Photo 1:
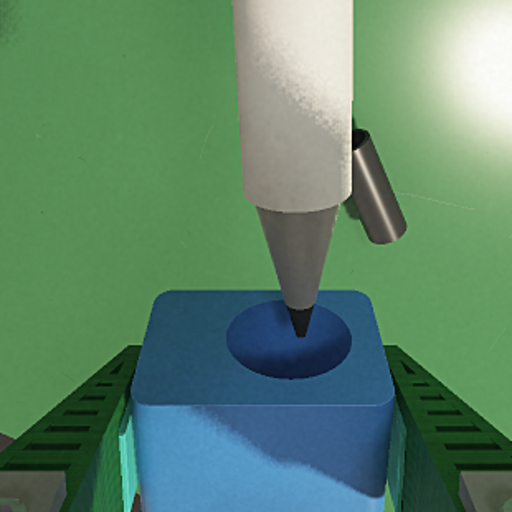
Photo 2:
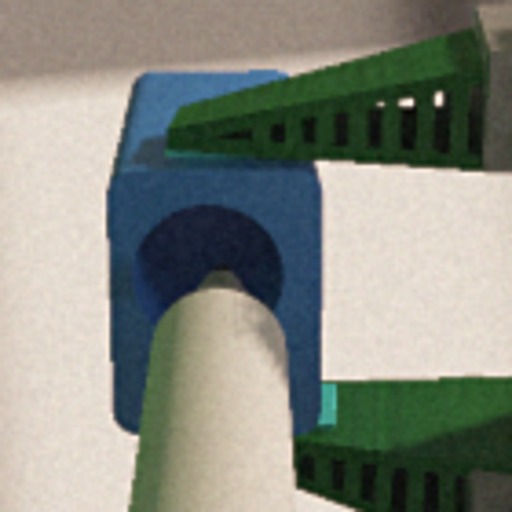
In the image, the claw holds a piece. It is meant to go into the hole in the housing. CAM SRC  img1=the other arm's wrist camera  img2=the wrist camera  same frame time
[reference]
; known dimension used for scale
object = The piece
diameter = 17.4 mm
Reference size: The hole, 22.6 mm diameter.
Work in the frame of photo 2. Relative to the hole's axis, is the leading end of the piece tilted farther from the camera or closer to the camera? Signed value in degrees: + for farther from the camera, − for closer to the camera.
-2.4
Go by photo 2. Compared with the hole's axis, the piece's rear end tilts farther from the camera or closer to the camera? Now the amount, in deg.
2.4 degrees farther
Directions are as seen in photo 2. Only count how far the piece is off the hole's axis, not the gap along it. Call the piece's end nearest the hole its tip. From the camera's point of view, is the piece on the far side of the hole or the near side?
The near side
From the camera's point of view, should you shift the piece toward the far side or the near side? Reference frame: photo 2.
The far side
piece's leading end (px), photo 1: [300, 335]
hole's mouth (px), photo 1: [288, 336]
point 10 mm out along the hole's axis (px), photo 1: [289, 288]
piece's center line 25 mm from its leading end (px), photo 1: [297, 205]
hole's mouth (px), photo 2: [208, 276]
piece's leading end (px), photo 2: [222, 267]
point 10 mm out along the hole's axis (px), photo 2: [208, 301]
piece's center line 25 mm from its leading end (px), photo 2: [219, 341]
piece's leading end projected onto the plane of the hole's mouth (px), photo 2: [222, 263]
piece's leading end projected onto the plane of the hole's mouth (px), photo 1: [300, 343]
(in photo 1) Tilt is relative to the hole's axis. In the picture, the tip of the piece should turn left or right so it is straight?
left
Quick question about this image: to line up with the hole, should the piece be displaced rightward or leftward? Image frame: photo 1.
It should be displaced leftward.
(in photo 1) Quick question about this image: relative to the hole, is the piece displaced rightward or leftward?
It's displaced rightward.
